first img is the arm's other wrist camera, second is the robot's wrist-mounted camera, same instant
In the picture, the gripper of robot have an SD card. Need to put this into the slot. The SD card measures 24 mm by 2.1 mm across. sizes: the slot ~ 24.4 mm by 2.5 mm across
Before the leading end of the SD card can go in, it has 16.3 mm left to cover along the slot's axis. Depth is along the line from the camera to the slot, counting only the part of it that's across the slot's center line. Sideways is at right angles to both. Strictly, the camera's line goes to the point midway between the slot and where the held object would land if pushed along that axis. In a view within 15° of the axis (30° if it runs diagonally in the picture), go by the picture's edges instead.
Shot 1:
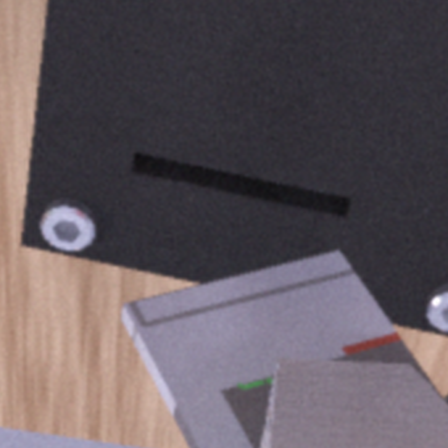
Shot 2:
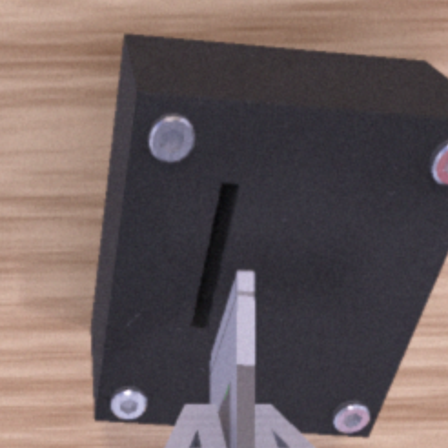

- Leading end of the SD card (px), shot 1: [231, 282]
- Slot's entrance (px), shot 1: [241, 186]
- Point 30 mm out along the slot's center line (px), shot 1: [218, 377]
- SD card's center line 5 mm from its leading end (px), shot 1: [253, 317]
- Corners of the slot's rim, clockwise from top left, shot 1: [135, 153], [353, 200], [346, 218], [131, 172]
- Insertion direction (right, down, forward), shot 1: [0.15, -0.73, 0.67]
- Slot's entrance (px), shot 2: [213, 260]
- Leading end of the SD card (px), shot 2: [230, 316]
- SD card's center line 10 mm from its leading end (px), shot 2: [229, 382]
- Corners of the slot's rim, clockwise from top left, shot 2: [222, 183], [239, 184], [206, 328], [191, 327]
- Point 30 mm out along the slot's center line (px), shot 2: [248, 372]
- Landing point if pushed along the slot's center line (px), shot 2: [213, 261]
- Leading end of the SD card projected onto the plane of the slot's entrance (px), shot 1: [242, 186]

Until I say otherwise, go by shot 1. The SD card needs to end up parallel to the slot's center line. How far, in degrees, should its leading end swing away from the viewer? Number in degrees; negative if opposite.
+7

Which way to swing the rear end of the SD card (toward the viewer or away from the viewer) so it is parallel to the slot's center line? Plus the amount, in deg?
7° toward

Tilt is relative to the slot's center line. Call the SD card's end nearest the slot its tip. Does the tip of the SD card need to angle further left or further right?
Further right

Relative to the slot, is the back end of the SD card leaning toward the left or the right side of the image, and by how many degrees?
Toward the right side, 30 degrees

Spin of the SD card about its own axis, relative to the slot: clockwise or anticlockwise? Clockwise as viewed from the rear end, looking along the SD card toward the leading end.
Anticlockwise

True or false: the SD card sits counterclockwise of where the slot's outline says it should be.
True.

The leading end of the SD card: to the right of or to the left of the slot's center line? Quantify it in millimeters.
0.1 mm right

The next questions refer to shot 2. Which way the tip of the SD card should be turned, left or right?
It should be turned to the left.

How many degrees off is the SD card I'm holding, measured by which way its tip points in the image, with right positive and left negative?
15°
